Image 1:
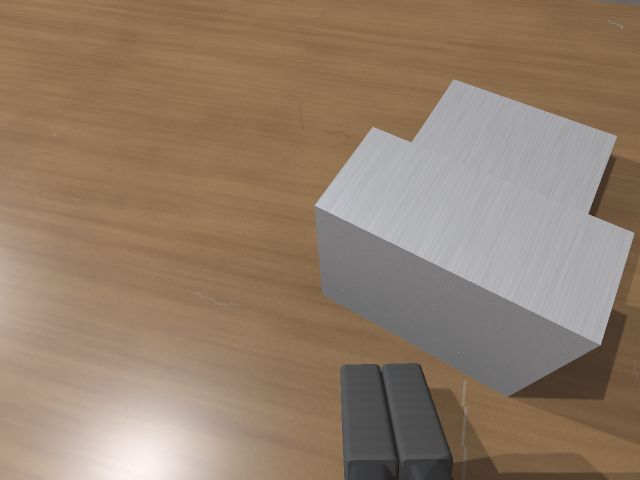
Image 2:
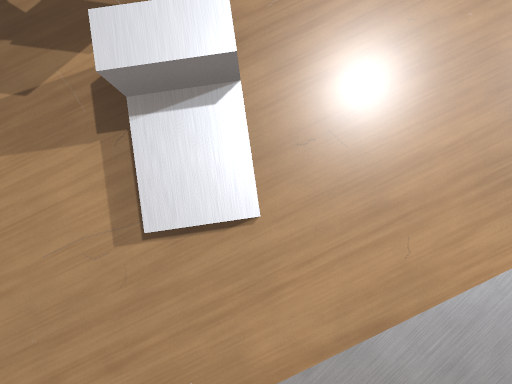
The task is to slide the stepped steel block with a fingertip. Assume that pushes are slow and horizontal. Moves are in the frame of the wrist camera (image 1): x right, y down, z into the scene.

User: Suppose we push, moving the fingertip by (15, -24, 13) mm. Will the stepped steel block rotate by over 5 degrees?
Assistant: No.
